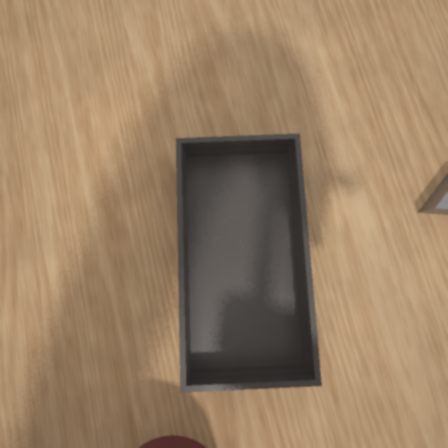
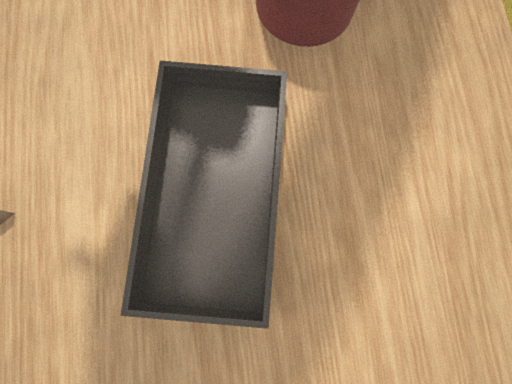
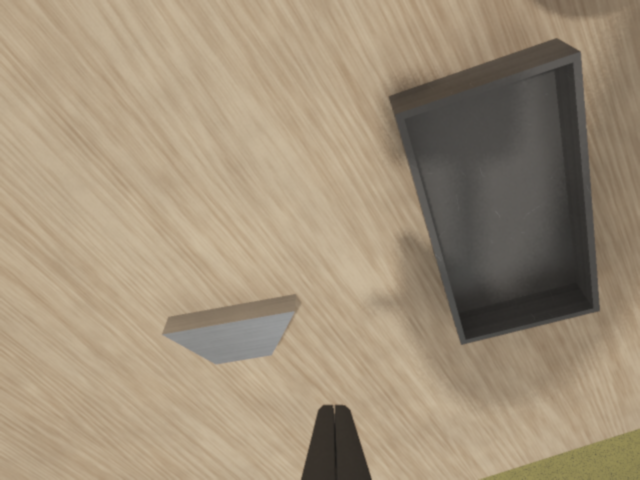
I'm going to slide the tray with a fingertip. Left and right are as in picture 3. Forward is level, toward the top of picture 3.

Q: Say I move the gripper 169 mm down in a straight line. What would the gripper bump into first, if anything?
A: Nothing
